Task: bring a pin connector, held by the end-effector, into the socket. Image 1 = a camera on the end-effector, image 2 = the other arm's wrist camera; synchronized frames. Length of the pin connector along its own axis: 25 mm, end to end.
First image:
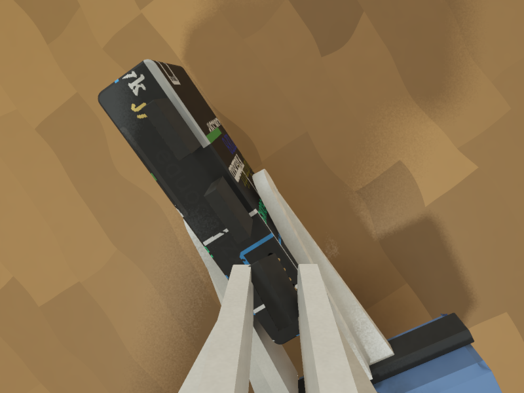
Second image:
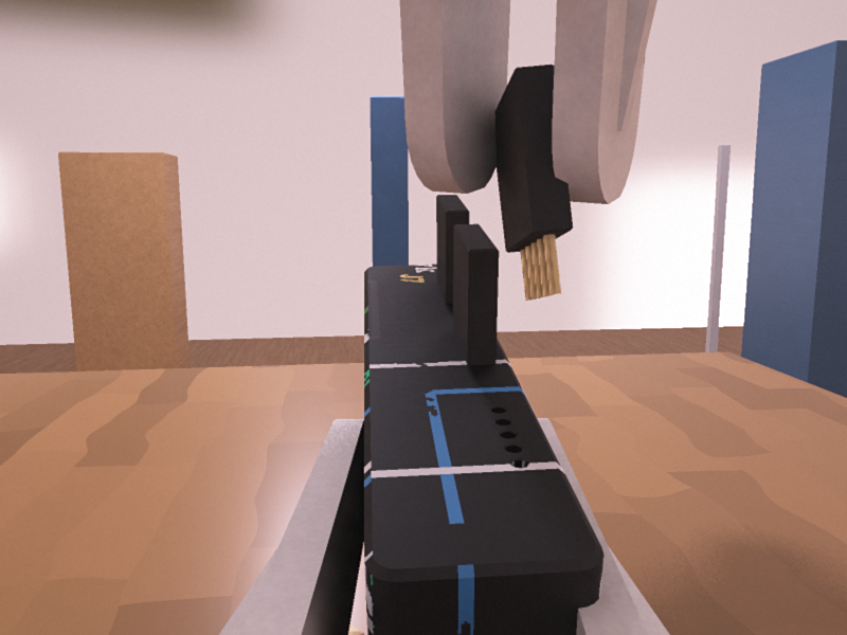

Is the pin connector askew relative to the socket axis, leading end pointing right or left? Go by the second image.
Right
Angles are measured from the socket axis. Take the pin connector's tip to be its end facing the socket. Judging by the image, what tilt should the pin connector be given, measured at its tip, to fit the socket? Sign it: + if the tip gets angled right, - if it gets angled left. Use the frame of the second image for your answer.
-8.6°
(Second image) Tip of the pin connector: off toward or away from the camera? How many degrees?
Toward, 19.0°
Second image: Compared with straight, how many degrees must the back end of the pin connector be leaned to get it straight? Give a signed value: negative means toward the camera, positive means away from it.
-19.0°
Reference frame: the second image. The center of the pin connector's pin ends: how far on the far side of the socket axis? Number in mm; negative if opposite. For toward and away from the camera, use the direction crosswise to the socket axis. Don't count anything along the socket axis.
4
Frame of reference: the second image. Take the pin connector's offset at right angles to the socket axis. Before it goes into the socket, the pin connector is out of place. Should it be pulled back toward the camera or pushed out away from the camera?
Pulled back
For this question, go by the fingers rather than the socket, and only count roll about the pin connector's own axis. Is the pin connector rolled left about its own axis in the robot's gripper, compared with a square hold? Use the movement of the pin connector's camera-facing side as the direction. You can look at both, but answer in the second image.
No
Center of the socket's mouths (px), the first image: [281, 271]
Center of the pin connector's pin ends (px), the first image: [289, 279]
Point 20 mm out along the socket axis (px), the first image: [282, 297]
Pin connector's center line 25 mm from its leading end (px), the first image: [268, 295]
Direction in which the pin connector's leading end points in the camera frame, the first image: [0.28, 0.01, 0.96]
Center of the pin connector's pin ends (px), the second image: [542, 297]
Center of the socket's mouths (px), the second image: [508, 434]
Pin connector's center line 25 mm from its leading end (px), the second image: [519, 95]
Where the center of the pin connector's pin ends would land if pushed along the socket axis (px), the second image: [536, 422]
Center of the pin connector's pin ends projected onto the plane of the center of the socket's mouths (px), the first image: [287, 259]
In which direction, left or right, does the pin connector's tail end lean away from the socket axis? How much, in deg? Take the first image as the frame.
Left, 13.6°
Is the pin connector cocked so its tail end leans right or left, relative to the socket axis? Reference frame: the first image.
Left
